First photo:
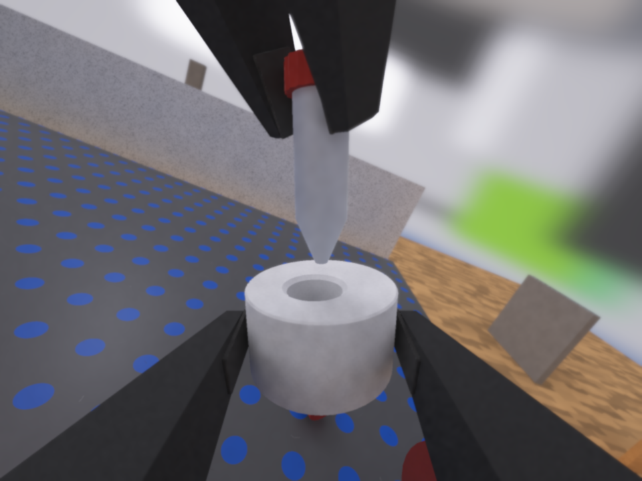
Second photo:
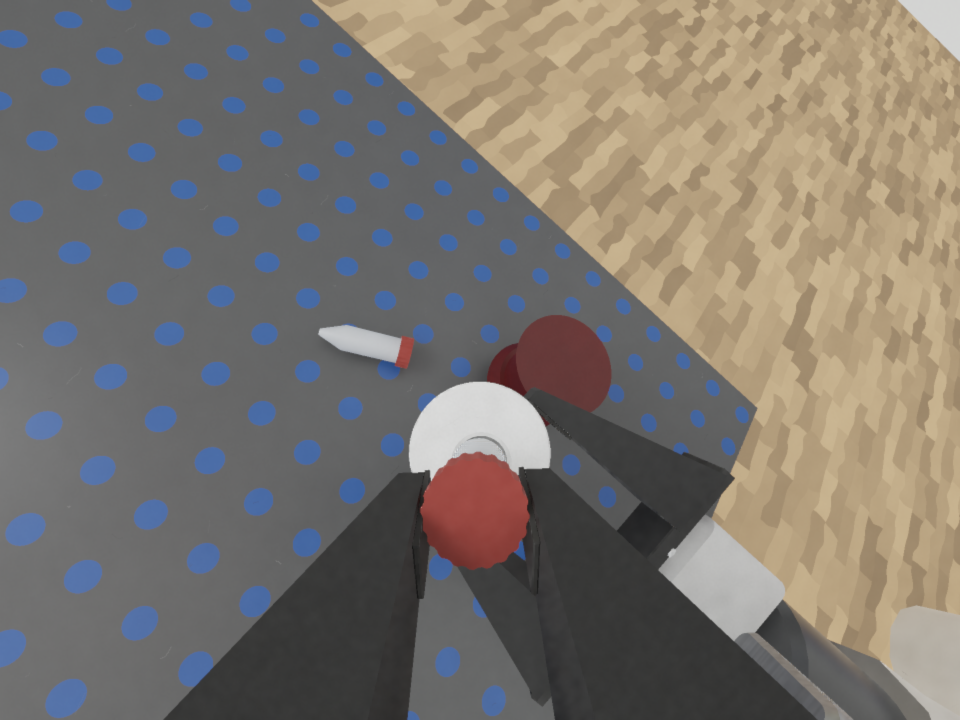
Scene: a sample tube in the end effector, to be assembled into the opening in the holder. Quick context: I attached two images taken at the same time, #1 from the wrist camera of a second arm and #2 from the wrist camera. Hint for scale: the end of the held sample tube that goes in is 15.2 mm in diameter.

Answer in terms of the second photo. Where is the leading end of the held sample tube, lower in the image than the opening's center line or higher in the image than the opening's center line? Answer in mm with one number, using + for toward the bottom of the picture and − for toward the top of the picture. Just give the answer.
-3.1
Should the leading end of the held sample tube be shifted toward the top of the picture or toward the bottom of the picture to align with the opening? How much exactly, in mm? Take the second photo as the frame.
Down, 3.1 mm
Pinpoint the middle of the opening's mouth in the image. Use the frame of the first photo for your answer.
[314, 286]
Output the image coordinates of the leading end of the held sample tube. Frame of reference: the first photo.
[321, 262]
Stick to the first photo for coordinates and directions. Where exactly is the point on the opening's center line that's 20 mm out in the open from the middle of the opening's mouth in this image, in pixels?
[314, 220]
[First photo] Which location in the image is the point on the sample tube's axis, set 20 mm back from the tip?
[321, 195]
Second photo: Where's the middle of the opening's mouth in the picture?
[481, 462]
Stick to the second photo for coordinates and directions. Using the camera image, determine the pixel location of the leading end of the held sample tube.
[479, 456]
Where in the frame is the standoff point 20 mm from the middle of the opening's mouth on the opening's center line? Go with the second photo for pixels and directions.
[480, 477]
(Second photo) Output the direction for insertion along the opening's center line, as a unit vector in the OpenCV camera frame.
[0.01, 0.06, 1.00]
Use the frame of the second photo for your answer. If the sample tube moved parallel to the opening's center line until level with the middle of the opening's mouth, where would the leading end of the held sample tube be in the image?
[479, 453]
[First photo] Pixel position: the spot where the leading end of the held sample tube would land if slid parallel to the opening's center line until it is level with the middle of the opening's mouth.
[321, 283]
